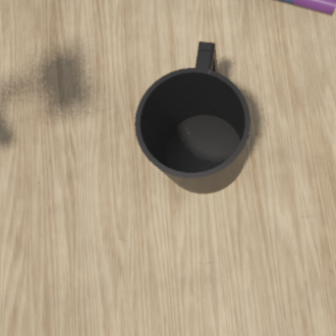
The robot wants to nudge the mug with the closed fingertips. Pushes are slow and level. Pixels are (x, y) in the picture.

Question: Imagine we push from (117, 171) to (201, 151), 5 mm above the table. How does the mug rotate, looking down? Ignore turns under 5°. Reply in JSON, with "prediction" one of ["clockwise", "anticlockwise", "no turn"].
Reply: {"prediction": "anticlockwise"}
